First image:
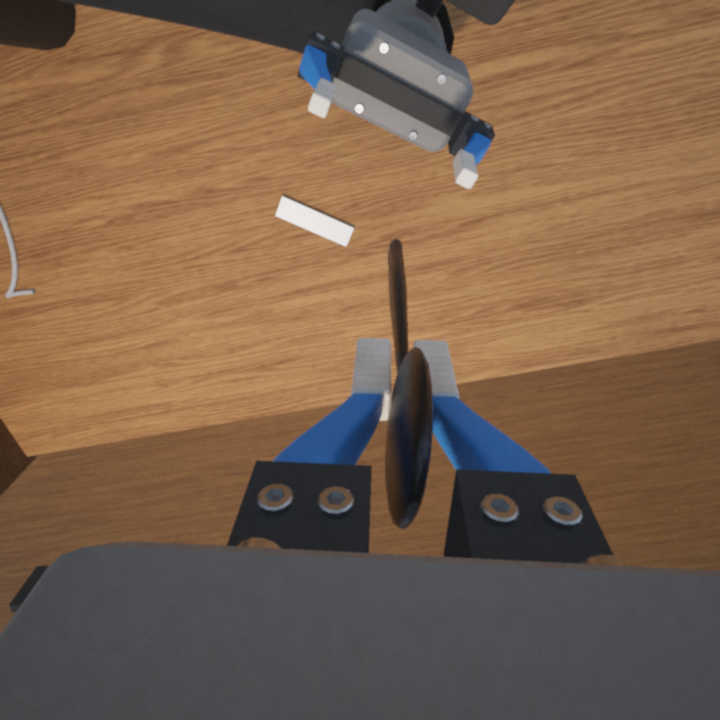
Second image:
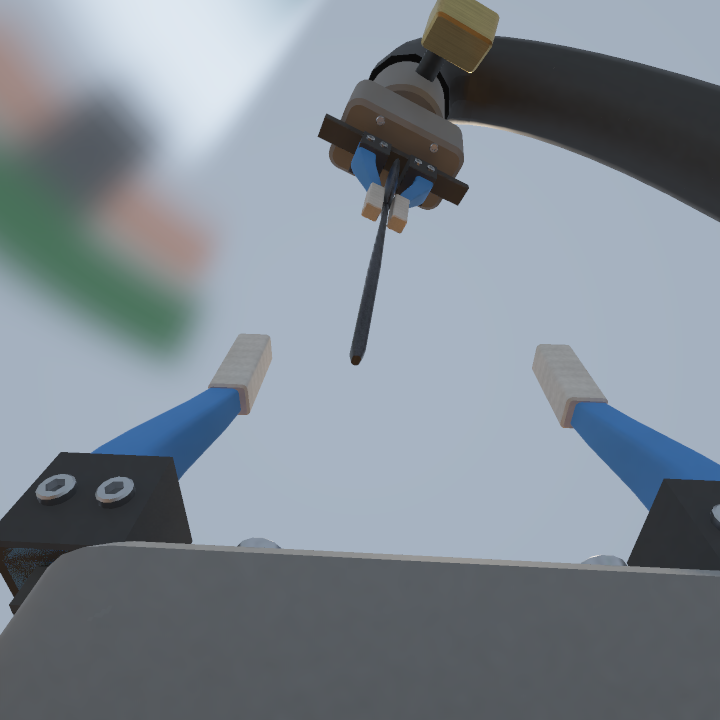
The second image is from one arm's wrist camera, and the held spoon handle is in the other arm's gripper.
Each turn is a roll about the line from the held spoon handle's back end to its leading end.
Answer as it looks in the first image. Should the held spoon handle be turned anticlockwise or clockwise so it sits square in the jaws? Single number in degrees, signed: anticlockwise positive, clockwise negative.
+10
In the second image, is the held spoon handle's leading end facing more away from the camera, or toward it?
Toward
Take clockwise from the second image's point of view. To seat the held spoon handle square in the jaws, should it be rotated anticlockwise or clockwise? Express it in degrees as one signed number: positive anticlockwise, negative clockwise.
-10
